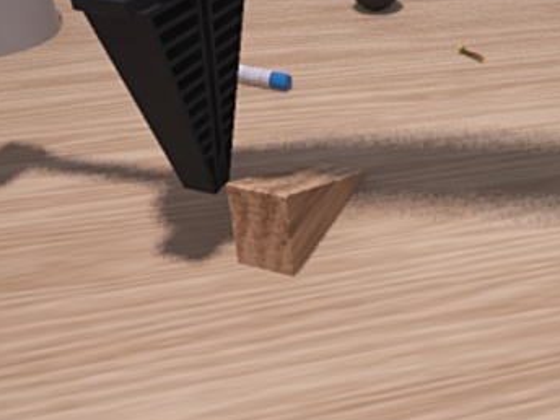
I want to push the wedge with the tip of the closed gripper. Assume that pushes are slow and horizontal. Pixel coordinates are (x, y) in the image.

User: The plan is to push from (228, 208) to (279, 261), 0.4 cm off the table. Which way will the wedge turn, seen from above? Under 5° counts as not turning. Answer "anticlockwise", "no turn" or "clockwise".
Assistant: anticlockwise
